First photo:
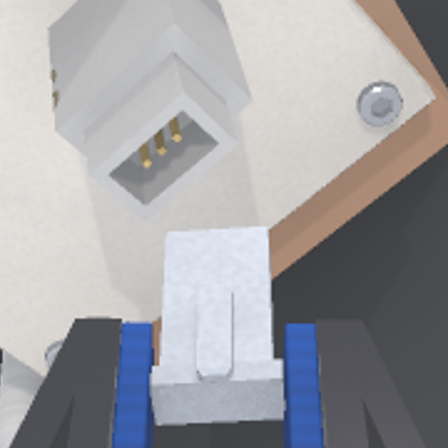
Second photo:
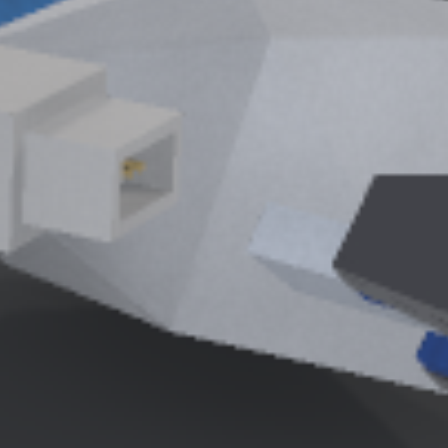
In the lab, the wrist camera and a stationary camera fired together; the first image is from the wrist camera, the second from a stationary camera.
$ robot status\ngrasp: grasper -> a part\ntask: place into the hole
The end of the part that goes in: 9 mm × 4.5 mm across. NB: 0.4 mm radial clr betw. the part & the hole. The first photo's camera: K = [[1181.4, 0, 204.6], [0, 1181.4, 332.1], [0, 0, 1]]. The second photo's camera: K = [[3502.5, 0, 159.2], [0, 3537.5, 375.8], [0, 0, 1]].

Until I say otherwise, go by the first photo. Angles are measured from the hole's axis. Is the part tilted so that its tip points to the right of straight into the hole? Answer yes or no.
yes

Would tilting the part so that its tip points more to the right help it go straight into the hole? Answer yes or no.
no

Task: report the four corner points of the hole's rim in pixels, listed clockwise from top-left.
(107, 174), (182, 109), (219, 144), (145, 206)

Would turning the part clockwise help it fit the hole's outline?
No.

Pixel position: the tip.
(219, 245)

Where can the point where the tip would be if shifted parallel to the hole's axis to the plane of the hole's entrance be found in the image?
(201, 175)

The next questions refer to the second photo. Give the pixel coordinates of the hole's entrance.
(147, 176)

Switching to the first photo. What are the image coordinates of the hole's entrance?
(163, 159)

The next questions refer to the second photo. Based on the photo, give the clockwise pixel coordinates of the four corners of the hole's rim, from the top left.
(121, 161), (175, 131), (172, 191), (118, 223)

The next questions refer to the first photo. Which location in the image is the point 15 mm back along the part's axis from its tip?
(218, 370)

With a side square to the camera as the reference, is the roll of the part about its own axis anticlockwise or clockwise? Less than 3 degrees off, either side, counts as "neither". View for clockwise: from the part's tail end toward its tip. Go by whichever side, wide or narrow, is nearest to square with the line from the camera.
Anticlockwise

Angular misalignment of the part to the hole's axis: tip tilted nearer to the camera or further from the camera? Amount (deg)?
Nearer, 5 degrees

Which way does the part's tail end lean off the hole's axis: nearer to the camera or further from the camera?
Further

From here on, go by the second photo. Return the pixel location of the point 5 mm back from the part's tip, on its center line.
(327, 260)

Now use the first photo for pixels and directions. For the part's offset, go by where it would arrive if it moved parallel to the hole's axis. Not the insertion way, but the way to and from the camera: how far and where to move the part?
3 mm closer to the camera

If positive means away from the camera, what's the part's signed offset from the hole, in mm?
+3 mm

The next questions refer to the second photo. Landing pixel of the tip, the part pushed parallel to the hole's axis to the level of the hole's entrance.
(152, 218)

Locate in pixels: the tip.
(278, 245)

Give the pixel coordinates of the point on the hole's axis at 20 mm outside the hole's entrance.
(367, 222)

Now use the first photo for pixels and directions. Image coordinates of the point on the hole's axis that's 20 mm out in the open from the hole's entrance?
(189, 286)

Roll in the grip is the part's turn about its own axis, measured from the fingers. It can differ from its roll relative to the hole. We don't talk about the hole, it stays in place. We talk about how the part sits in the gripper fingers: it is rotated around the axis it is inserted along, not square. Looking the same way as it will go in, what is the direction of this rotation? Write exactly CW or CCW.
CCW

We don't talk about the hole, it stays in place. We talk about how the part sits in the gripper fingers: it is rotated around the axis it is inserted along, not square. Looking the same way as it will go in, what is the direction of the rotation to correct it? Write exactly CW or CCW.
CW

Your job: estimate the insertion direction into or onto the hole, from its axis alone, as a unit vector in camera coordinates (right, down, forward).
[-0.13, -0.64, 0.76]

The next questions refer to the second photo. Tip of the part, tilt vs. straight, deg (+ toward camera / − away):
-10°

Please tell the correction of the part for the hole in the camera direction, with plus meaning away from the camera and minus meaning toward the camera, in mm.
-3 mm

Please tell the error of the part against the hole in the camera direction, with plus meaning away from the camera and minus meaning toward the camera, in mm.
+3 mm
